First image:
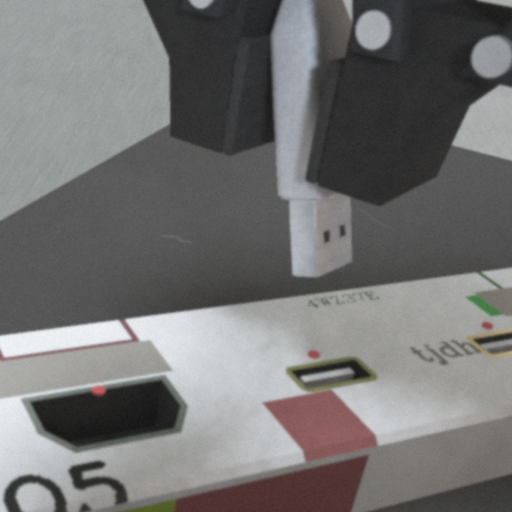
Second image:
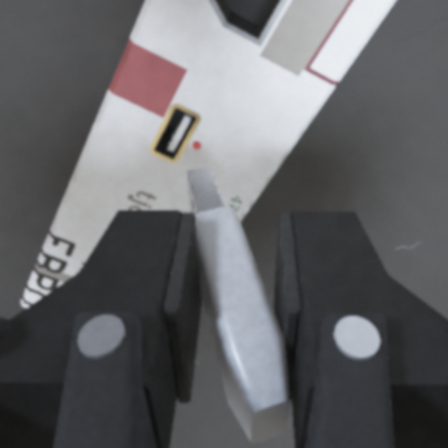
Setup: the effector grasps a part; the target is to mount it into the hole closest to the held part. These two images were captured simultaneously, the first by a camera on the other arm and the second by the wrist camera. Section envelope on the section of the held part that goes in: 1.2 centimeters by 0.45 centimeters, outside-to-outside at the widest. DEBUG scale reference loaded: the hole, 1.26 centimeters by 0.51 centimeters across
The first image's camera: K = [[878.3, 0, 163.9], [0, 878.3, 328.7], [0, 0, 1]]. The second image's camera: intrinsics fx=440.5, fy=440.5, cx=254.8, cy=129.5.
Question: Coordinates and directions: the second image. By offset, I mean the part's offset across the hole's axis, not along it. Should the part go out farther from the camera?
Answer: No
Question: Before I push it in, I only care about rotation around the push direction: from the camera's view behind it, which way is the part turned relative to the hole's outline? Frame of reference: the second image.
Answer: Counterclockwise
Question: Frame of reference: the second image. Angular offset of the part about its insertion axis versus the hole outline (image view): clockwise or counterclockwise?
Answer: counterclockwise
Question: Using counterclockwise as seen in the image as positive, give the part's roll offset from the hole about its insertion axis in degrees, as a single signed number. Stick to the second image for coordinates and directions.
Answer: 28
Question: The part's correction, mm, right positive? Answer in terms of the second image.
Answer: -8 mm
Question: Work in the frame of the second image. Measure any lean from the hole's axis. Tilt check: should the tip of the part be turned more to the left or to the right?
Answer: right
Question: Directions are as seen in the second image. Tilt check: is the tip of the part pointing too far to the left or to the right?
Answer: left
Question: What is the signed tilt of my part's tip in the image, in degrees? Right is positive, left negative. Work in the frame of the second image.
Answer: -21°
